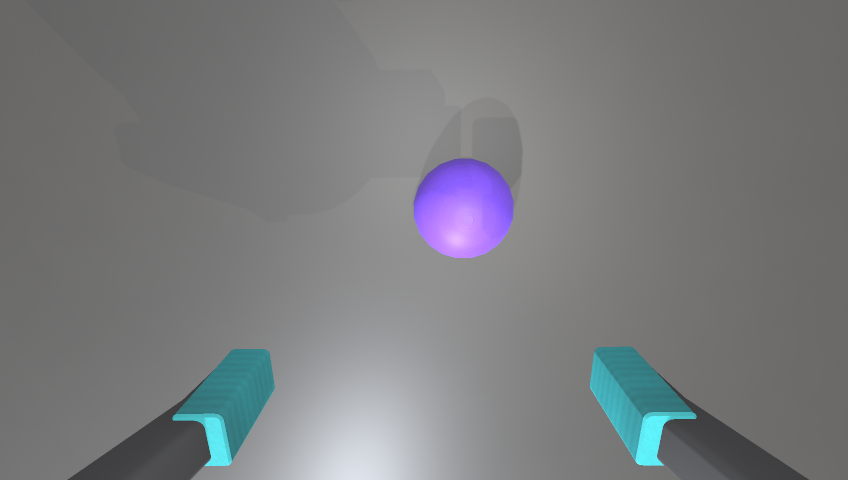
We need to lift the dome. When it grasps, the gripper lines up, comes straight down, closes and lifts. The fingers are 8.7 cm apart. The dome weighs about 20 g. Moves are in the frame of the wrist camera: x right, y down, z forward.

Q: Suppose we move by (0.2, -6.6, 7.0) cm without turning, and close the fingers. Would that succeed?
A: No.

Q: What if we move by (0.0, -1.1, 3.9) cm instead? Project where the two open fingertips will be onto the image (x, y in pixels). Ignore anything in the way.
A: (313, 305) and (545, 304)

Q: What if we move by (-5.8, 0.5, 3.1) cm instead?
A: (145, 354) and (388, 352)

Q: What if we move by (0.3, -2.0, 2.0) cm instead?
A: (307, 288) and (574, 285)
